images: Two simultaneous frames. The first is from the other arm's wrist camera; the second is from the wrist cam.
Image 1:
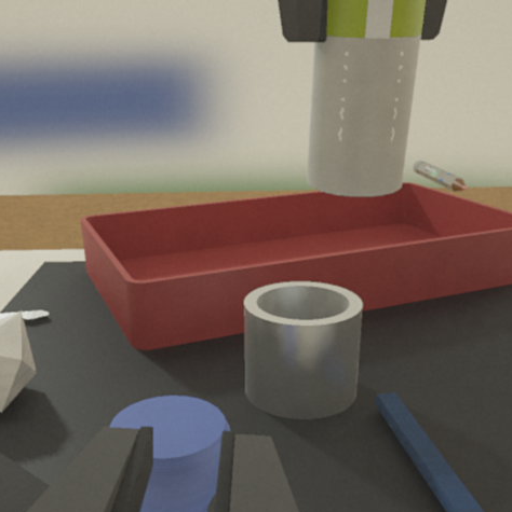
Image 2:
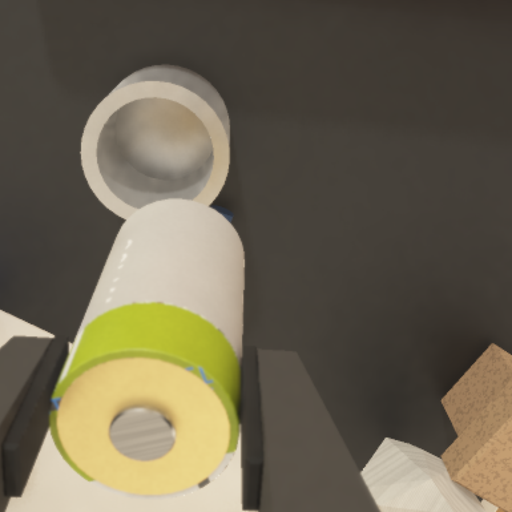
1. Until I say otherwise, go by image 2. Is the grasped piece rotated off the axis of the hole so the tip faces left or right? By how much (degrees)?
0 degrees

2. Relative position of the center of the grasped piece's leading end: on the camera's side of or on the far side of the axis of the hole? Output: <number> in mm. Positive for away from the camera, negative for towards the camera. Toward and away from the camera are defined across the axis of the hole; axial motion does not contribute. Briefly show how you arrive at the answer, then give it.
Image 2: tip at (179, 258), hole at (155, 156)
Image 1: tip at (353, 183), hole at (302, 301)
Let g be the gap along the axis, d the offset away from image 2's camera, and s the offset to the right in image 2
s ≈ 11.1 mm
In image 2 it looks 16.8 mm out along the axis: 0.26 g + 0.96 d - 0.12 s = 16.8
In image 1 it looks 33.2 mm out along the axis: 0.93 g - 0.35 d + 0.11 s = 33.2
Solving: g = 37.7 mm, d = 8.7 mm
Answer: 8.7

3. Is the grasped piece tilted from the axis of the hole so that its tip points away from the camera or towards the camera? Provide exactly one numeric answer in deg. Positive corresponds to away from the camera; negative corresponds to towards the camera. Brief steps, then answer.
Tip at (179, 258)
50 mm back along its center line: (143, 430)
If it were straight, that would be at (152, 401)
The difference has a component of 30.9 px away from the camera
At about 6.37 px/mm, that's 30.9 / 6.37 = 4.9 mm
Its tail end leans asin(4.9 / 50) = 6° that way, so its tip points towards the camera
Answer: -6

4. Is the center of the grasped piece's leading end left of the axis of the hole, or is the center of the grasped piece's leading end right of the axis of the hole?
Right
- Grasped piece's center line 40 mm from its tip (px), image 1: (368, 24)
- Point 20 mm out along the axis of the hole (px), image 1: (304, 239)
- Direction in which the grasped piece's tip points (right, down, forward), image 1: [0.00, 0.87, 0.49]
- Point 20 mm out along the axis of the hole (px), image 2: (145, 178)
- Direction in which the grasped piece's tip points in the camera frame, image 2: [0.05, -0.42, 0.91]
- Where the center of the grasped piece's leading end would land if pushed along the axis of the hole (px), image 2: (189, 200)
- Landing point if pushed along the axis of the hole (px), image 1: (346, 308)

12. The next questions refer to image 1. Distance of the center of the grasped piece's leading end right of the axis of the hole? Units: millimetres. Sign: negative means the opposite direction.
13.3

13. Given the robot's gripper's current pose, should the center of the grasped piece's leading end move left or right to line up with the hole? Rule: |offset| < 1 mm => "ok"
Left
